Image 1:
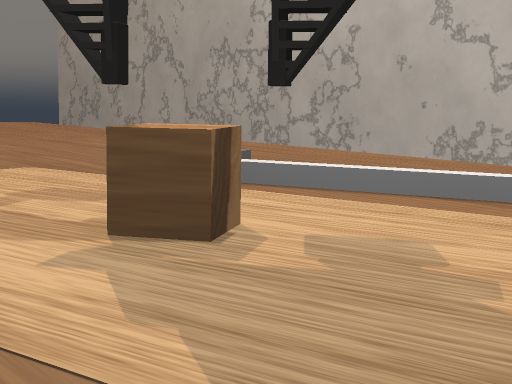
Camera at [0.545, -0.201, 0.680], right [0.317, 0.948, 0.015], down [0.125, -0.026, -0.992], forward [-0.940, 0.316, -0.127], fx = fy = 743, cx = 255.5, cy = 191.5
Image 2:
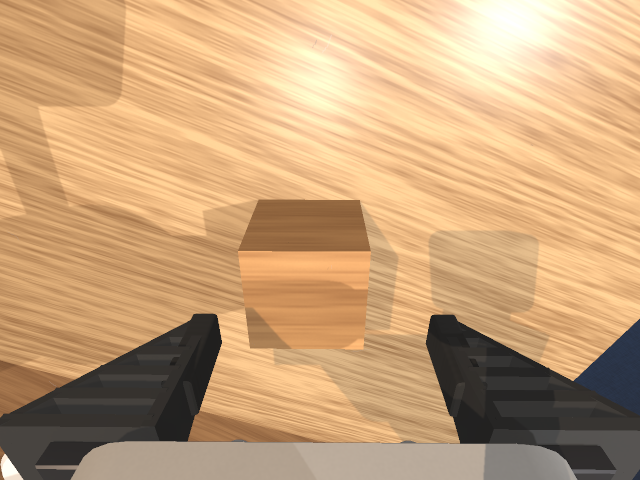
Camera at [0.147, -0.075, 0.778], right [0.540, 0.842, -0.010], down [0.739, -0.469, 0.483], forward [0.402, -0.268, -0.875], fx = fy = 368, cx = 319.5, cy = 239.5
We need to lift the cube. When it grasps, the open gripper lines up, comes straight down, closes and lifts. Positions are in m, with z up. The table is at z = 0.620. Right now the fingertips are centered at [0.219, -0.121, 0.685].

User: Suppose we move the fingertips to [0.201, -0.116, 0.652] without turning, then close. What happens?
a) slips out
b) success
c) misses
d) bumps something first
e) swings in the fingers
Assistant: b

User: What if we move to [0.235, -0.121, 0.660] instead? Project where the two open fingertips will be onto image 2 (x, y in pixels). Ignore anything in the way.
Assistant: [260, 312] and [429, 312]

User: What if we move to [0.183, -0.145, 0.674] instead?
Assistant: [103, 266] and [306, 267]

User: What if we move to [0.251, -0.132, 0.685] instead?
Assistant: [251, 395] and [435, 396]

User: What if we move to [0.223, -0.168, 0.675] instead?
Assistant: [141, 367] and [315, 368]

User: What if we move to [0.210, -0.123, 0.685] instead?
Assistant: [196, 314] and [408, 315]

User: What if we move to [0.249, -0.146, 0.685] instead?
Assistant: [220, 405] and [400, 406]

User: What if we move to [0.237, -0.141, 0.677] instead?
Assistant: [215, 366] and [393, 366]

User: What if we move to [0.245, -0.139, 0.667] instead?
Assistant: [238, 358] and [403, 359]
